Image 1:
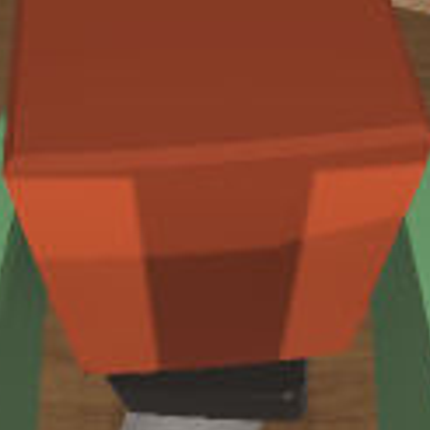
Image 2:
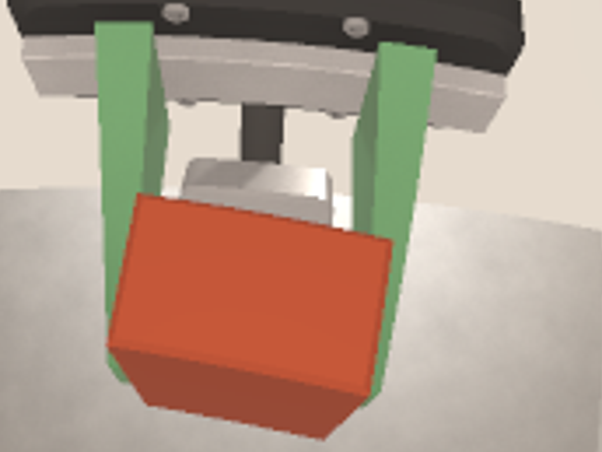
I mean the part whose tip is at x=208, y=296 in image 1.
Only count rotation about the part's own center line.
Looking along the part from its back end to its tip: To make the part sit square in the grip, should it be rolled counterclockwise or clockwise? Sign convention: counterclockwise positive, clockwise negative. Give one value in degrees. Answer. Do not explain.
-6
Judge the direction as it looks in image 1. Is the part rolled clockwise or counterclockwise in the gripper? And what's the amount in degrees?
counterclockwise, 6°
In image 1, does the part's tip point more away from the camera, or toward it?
away
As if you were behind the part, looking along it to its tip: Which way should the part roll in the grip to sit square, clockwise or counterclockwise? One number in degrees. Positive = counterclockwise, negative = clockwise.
-6
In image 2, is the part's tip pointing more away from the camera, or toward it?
toward
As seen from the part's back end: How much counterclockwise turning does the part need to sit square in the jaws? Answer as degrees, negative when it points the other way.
-6
